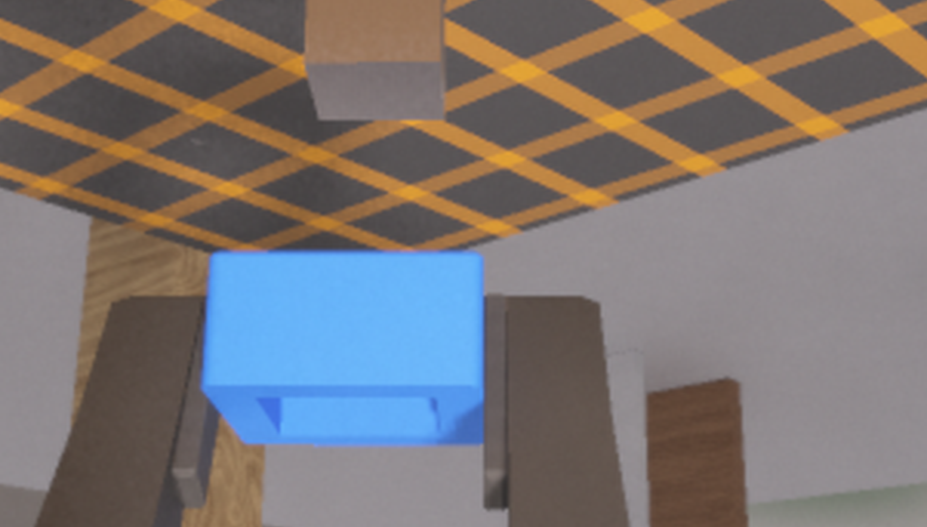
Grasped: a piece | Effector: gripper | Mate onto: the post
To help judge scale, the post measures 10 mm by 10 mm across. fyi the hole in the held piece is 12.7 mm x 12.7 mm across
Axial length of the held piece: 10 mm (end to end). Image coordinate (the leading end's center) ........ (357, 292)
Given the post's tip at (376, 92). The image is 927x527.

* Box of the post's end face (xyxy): [303, 62, 444, 120]
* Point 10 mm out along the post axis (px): (373, 214)
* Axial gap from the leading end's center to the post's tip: 14.6 mm
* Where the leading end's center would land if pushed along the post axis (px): (363, 117)
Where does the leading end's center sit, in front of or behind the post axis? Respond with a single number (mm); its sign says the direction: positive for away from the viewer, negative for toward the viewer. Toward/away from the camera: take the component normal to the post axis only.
4.5
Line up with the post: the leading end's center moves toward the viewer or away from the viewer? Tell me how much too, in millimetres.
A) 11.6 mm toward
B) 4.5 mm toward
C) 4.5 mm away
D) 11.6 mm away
B
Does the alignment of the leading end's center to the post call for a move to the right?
Yes
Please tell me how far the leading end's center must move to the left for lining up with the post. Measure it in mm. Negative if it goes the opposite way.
-1.0
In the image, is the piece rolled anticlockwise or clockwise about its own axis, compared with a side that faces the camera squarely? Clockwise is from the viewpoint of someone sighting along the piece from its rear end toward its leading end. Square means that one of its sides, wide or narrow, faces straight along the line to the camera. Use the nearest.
Anticlockwise
